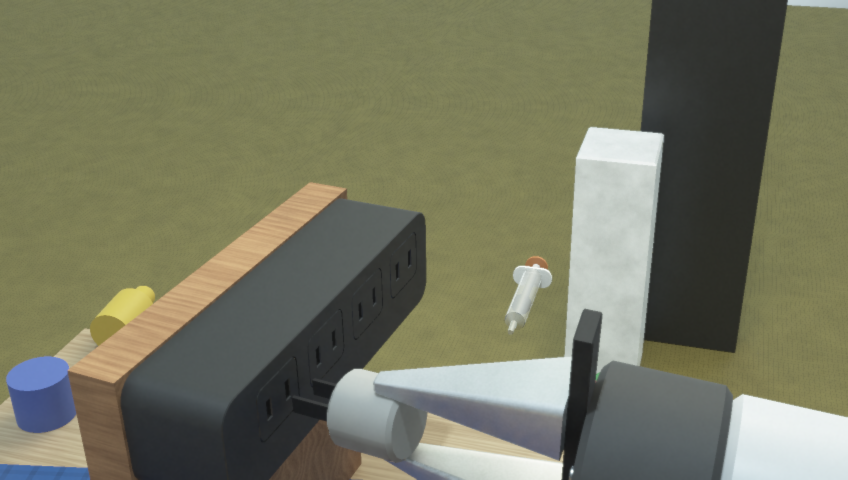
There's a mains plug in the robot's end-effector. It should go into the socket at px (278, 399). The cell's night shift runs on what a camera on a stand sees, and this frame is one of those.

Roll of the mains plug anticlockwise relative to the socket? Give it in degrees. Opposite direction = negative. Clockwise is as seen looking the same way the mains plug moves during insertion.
-2
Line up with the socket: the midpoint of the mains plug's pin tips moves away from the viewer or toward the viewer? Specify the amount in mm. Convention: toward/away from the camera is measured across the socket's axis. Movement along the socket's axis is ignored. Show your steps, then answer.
Tip at (303, 394), socket at (278, 399)
Gap along the axis ≈ 2.5 mm
Pushed straight in, it lands at (297, 393)
Its miss has a component of 16.3 px away from the viewer
Scale that way ≈ 1.25 px/mm
Offset = 16.3 / 1.25 = 13.0 mm
=> 13.0 mm toward
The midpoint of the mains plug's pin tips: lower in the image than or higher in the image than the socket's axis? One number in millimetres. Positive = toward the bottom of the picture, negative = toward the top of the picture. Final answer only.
-3.6
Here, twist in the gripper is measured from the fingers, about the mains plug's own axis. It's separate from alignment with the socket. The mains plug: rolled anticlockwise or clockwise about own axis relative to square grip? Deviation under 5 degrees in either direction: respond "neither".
clockwise
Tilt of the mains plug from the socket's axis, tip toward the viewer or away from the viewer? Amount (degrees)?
7 degrees away
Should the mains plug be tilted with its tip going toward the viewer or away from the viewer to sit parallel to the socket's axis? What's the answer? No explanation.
toward
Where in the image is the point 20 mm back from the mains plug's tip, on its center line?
(349, 407)
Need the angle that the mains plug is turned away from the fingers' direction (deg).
12
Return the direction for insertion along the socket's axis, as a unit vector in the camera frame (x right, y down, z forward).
[-0.92, -0.17, 0.36]
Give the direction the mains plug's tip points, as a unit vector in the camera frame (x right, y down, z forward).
[-0.87, -0.15, 0.47]
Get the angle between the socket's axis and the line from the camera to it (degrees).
63
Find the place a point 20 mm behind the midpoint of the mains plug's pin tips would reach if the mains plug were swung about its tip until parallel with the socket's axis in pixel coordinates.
(352, 407)
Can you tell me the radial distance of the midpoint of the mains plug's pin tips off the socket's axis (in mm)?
13.6
